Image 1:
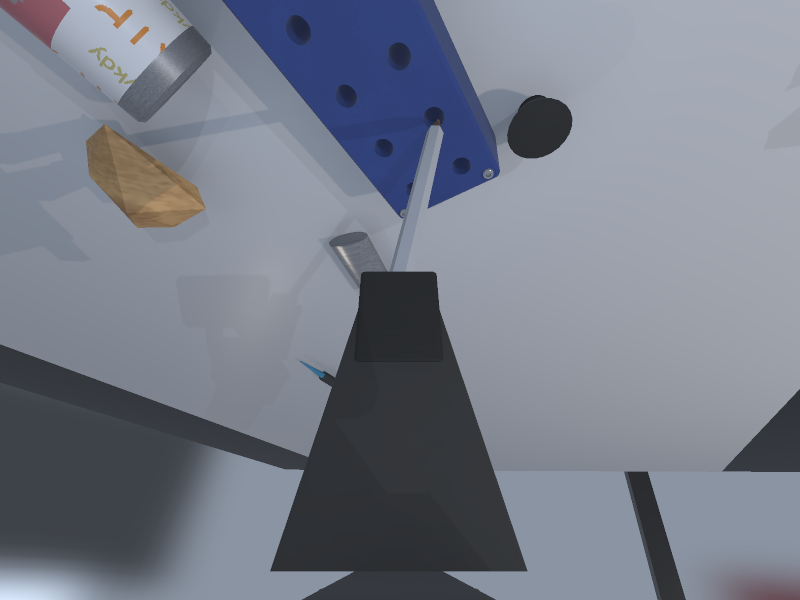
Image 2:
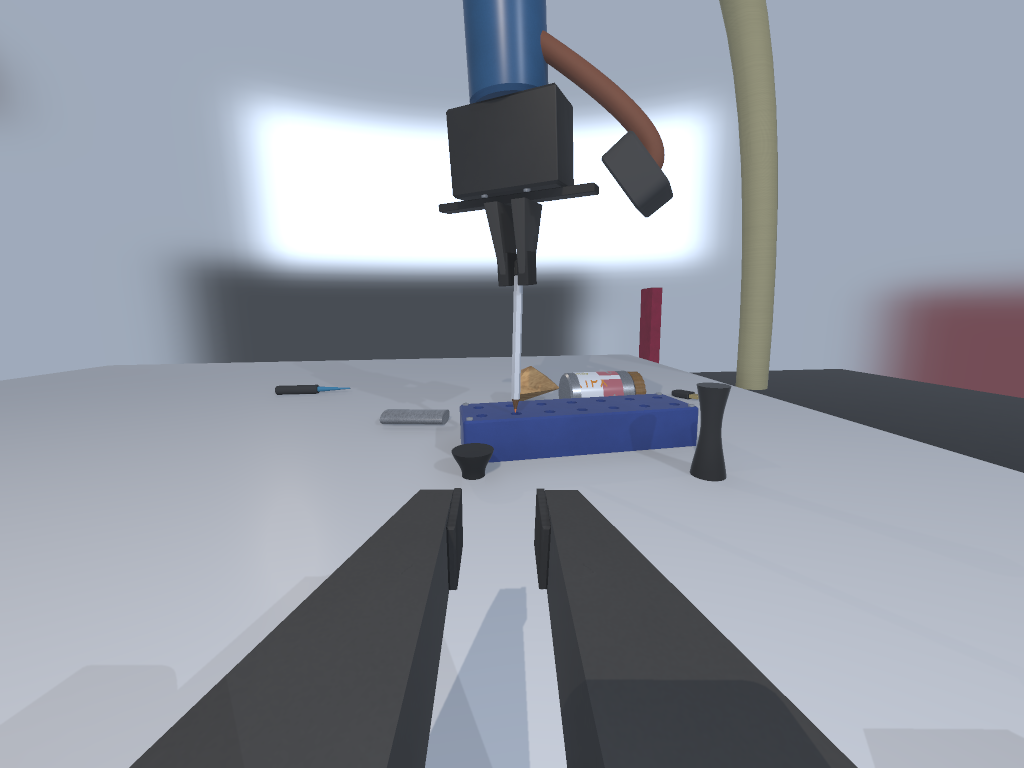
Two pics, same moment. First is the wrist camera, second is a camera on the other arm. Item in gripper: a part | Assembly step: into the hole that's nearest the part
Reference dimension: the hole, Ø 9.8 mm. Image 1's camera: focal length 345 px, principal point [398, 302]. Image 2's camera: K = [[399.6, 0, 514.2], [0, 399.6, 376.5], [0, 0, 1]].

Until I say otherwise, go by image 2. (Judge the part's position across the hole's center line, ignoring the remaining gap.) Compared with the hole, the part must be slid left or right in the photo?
Right

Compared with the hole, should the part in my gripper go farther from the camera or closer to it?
It should go farther from the camera.

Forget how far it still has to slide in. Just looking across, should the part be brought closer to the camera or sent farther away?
farther away

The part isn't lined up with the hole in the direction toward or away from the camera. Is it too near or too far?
Too near

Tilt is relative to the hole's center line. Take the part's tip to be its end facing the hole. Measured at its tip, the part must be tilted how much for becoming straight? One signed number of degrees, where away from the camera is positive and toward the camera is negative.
+5°

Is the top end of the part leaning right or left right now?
Right

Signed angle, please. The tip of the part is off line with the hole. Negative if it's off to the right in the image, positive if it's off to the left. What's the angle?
2°

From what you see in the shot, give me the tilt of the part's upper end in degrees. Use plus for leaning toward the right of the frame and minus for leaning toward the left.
2°
